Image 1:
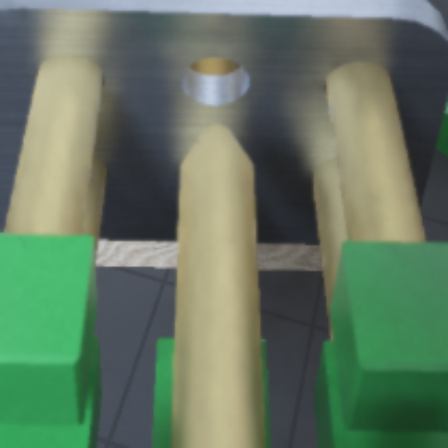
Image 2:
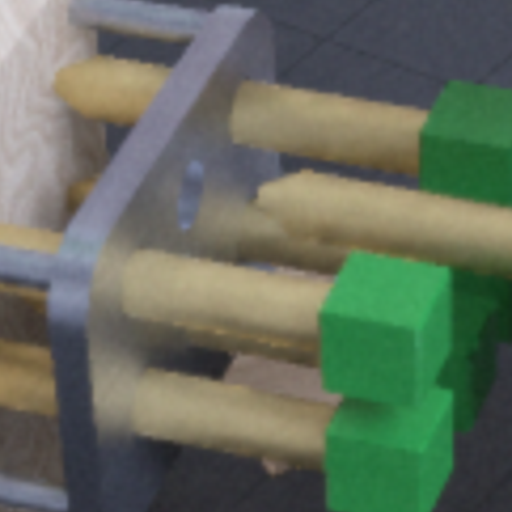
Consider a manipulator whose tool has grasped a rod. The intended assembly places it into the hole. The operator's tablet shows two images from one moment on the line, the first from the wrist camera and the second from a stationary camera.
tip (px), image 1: (216, 134)
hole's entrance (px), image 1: (215, 81)
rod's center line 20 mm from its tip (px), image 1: (217, 286)
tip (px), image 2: (261, 197)
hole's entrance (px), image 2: (190, 194)
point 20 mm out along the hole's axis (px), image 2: (332, 220)
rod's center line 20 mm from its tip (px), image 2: (405, 224)
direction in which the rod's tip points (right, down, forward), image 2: [-0.93, -0.19, 0.31]
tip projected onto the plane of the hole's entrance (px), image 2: (190, 184)
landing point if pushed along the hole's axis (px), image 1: (216, 73)

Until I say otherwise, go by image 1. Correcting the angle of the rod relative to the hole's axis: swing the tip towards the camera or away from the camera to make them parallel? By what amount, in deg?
0°

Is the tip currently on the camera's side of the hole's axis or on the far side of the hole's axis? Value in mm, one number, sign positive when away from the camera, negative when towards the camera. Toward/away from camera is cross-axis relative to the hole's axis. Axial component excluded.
-2

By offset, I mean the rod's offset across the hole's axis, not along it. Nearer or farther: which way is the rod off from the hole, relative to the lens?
Nearer
